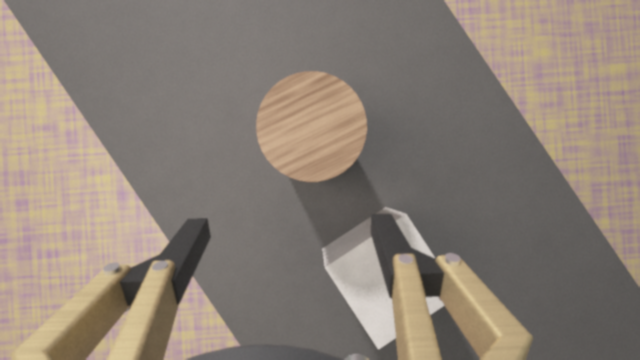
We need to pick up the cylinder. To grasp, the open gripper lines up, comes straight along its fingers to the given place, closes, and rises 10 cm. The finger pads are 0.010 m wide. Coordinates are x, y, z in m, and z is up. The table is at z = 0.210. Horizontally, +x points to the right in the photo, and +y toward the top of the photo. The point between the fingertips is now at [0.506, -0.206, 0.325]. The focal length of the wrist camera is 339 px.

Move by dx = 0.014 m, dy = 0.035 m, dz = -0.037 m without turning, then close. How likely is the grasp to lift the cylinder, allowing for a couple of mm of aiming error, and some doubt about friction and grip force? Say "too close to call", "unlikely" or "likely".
likely

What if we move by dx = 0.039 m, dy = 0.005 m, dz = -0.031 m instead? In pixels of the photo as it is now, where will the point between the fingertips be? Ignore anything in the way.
[371, 208]

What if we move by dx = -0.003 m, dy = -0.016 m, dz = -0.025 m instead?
[287, 252]

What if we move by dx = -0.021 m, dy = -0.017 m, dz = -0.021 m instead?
[248, 256]

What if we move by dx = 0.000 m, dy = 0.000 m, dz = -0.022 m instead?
[293, 220]

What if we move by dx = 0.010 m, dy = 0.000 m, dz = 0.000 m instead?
[313, 226]

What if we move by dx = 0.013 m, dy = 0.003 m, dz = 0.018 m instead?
[322, 224]
